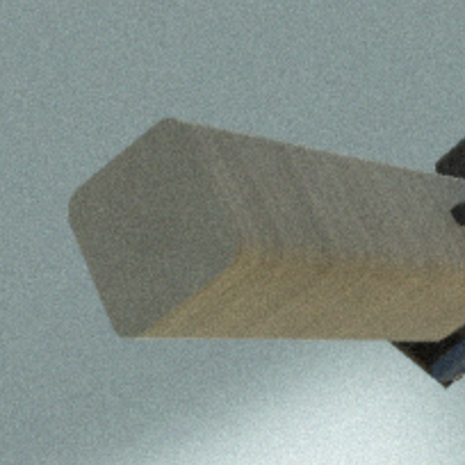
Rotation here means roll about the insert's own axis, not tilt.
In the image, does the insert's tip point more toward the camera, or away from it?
Toward
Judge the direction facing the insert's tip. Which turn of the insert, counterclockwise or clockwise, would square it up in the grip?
Counterclockwise
